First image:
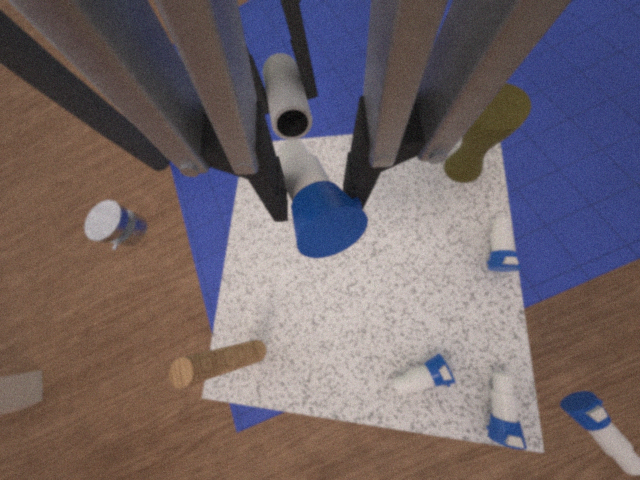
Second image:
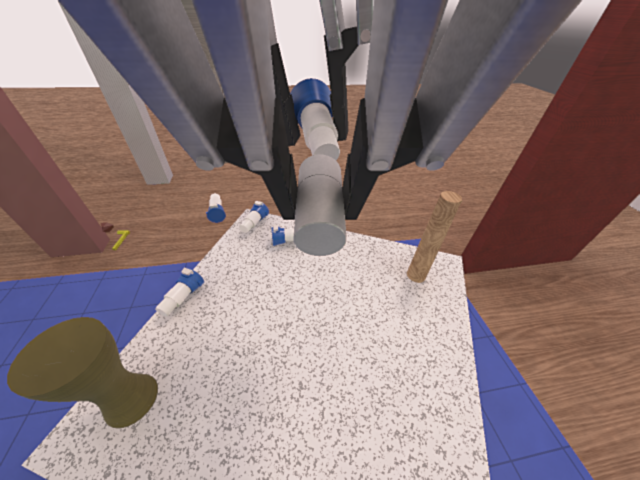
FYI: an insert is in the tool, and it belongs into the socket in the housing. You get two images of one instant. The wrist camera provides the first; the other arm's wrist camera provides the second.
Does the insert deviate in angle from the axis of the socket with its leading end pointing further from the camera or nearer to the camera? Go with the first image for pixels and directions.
further

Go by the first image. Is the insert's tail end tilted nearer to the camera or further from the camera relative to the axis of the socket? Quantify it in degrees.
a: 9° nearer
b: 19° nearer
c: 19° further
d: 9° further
a

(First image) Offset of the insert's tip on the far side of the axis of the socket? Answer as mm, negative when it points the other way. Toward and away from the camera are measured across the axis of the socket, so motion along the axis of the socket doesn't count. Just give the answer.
2

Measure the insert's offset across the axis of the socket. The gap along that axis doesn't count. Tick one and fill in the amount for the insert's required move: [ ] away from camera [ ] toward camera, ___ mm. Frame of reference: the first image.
Toward camera, 2 mm

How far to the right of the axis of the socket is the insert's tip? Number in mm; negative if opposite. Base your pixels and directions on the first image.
-3

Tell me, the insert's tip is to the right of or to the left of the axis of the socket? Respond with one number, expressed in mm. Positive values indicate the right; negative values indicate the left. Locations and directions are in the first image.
-3
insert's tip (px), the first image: (291, 153)
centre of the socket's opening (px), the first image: (292, 124)
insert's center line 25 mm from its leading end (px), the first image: (308, 185)
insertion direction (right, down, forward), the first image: [-0.20, -0.88, 0.43]
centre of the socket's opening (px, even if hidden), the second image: (320, 172)
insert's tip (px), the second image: (326, 154)
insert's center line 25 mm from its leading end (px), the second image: (318, 127)
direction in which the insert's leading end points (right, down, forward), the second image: [0.19, 0.83, -0.52]
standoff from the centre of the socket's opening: 18 mm
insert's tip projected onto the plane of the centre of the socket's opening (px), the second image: (327, 174)
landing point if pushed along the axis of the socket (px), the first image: (286, 128)

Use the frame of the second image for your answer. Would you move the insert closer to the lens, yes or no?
Yes

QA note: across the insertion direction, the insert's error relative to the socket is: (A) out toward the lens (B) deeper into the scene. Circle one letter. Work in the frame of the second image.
B

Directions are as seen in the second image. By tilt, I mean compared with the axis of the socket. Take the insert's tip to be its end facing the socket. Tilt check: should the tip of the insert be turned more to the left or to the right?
left
